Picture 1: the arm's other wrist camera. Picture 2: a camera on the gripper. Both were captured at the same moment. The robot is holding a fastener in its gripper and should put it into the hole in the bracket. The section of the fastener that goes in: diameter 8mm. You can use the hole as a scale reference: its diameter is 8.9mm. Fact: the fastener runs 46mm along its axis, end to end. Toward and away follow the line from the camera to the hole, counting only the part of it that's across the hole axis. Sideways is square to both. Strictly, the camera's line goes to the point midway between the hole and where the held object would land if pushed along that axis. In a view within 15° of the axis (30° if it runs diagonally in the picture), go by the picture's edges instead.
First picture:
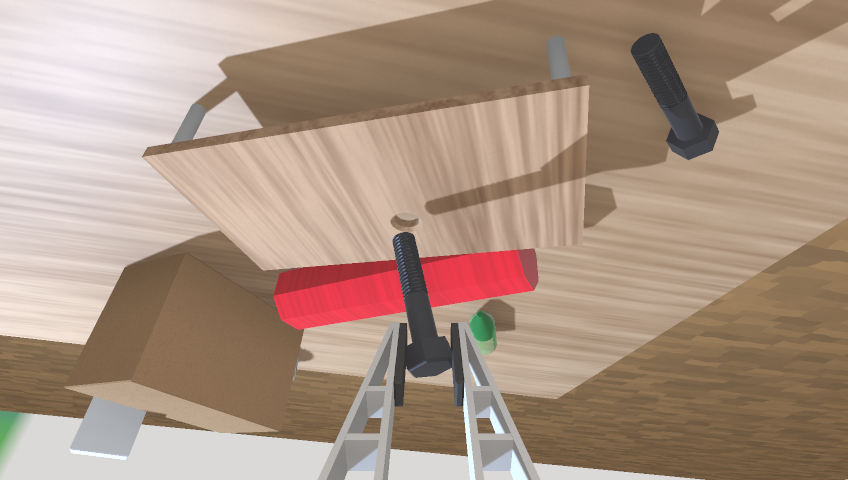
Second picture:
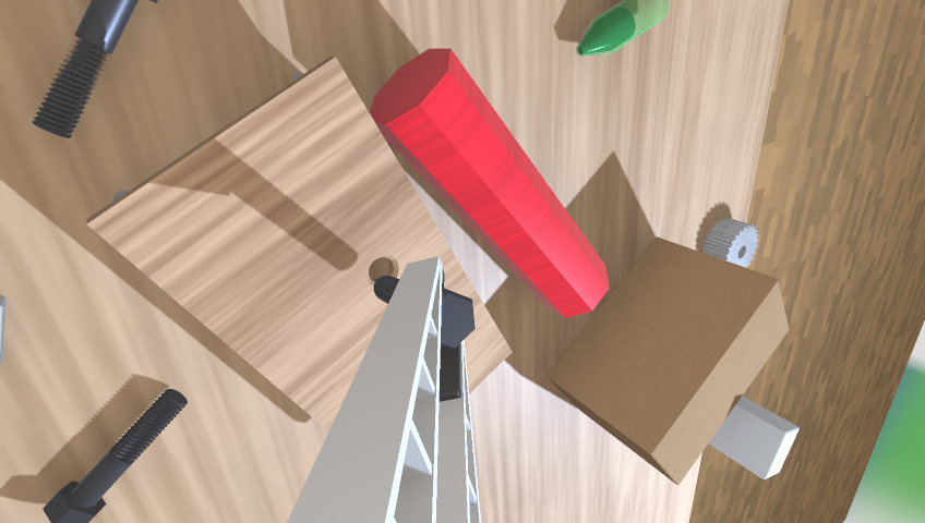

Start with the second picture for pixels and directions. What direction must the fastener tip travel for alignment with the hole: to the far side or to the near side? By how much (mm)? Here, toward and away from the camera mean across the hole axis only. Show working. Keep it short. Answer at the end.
The second picture: tip at [385, 287], hole at [382, 271]
The first picture: tip at [403, 238], hole at [406, 222]
Let g be the gap along the axis, d the offset away from the second picture's camera, and s the offset downward in the second picture
s ≈ 3.3 mm
In the second picture it looks 3.8 mm out along the axis: 0.55 g + 0.84 d - 0.02 s = 3.8
In the first picture it looks 5.4 mm out along the axis: 0.81 g + 0.3 d - 0.5 s = 5.4
Solving: g = 9.2 mm, d = -1.4 mm
Answer: far side, 1.4 mm
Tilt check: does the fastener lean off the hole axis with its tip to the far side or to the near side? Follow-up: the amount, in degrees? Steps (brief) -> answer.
If it were straight, the fastener would be seen about 35° from end-on
It's seen about 21° from end-on
Its back end leans 35 - 21 = 14° to the near side, so its tip points to the far side
Answer: far side, 14°
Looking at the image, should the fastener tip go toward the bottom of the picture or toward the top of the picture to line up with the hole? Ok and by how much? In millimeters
up, 3.3 mm
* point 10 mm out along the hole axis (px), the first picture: [403, 246]
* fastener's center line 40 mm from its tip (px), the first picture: [427, 349]
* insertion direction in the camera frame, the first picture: [0.06, -0.82, 0.56]
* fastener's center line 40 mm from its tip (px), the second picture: [439, 315]
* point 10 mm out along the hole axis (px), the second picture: [396, 282]
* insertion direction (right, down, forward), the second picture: [-0.56, -0.33, 0.76]
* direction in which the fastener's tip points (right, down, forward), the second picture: [-0.46, -0.11, 0.88]
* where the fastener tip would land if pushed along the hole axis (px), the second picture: [373, 276]
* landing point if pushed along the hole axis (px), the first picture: [405, 216]
